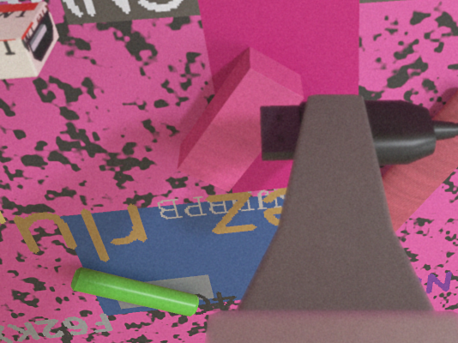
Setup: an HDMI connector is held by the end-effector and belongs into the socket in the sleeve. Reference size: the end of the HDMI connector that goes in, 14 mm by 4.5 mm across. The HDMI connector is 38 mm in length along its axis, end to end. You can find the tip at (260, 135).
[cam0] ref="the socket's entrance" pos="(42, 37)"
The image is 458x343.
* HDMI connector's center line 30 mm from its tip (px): (392, 131)
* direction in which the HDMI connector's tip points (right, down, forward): [-0.99, 0.03, -0.14]
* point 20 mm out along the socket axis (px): (132, 31)
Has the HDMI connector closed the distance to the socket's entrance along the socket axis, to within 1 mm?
no
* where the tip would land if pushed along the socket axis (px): (38, 155)
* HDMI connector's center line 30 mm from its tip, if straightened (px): (393, 123)
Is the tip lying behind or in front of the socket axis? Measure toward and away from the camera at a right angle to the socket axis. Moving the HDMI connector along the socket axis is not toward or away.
in front
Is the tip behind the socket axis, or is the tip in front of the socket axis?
in front
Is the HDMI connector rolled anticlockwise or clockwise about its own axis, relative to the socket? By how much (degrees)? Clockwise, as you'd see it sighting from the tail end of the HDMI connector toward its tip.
anticlockwise, 11°
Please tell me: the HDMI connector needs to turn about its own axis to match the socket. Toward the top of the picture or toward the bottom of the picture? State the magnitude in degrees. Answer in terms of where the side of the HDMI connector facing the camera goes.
up, 11°
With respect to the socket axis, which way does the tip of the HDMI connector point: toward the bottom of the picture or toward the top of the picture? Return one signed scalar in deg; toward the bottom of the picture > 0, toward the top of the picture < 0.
-4
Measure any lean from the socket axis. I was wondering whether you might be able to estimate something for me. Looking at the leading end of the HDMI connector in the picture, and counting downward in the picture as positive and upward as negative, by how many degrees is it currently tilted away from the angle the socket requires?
-4°
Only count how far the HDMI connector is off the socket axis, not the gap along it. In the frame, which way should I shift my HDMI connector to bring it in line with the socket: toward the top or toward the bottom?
top
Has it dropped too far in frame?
Yes
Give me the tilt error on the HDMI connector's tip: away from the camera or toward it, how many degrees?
Toward the camera, 2°
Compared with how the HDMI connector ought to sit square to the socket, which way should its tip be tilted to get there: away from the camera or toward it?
Away from the camera
